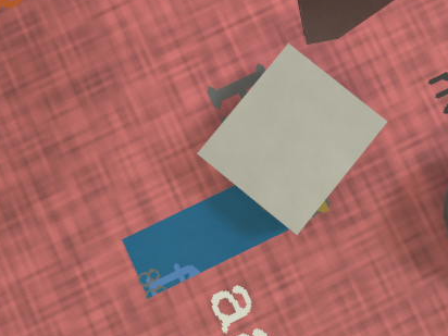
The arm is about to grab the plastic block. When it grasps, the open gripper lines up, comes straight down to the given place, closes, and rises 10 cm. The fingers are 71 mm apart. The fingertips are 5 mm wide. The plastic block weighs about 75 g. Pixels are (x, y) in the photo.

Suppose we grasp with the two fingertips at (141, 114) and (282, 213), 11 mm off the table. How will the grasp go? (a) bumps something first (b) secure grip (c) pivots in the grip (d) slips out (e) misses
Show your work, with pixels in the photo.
Way in: a finger hits the plastic block at (291, 219).
Answer: a
